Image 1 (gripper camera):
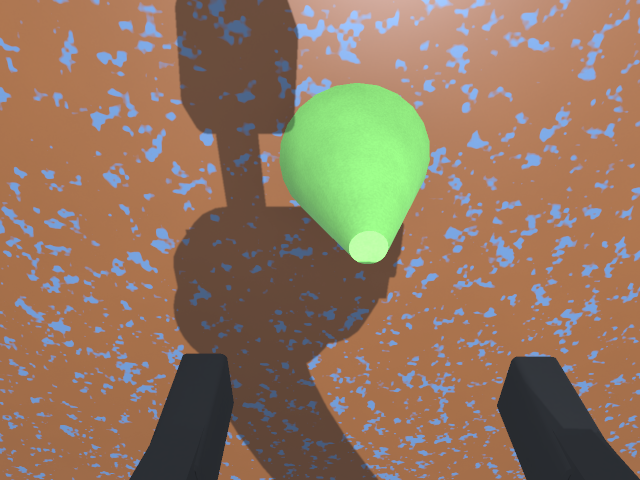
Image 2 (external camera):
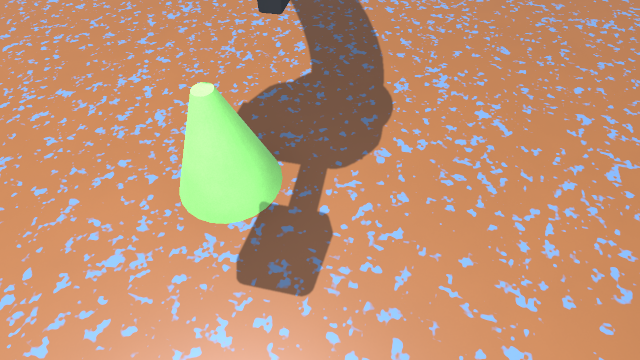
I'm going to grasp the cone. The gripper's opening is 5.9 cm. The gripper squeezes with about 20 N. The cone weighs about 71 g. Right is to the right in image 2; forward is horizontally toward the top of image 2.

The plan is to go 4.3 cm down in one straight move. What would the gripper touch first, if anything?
Nothing
